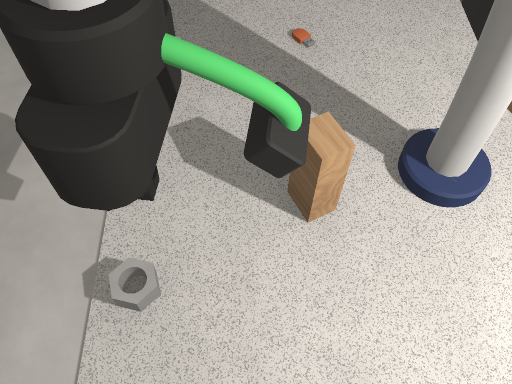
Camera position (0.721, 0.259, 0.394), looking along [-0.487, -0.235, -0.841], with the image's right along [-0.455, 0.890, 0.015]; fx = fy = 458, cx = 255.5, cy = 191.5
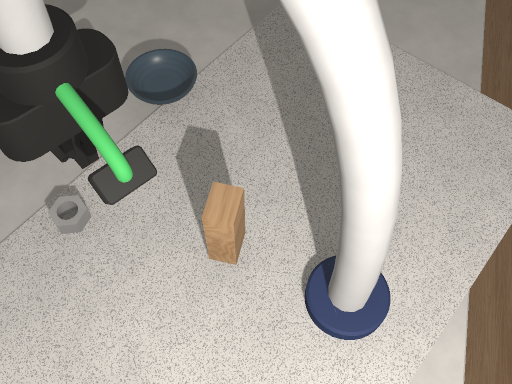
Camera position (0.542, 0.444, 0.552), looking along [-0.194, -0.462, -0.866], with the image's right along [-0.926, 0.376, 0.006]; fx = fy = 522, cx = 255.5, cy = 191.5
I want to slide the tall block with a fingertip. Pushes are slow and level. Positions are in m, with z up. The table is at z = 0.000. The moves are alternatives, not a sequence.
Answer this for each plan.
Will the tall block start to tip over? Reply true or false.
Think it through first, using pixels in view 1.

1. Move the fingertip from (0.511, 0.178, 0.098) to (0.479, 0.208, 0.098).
Center of mass: (317, 171)
Path: (279, 157) to (328, 143)
The push is 0.098 m up, and the edge of the base is 0.016 m past the center of mass.
Tipping takes table friction over about 0.2, and most tables have more.
Answer: true

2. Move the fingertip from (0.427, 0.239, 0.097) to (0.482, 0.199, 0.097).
Center of mass: (317, 171)
Path: (384, 114) to (316, 142)
The push is 0.097 m up, and the edge of the base is 0.016 m past the center of mass.
Tipping takes table friction over about 0.2, and most tables have more.
Answer: true
